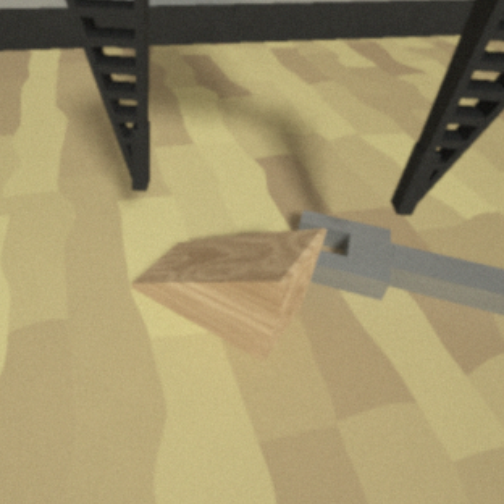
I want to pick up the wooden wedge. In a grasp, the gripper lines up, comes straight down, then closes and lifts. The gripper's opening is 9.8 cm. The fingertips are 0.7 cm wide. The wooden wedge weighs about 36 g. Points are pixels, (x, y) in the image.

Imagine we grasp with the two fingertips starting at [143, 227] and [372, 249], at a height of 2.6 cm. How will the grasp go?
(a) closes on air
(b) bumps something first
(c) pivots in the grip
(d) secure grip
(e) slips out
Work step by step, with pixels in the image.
Way in: clear.
The fingers overlap it by 0.6 cm from their tips.
They meet a corner or a slope.
That's too steep for friction to hold.
Answer: e
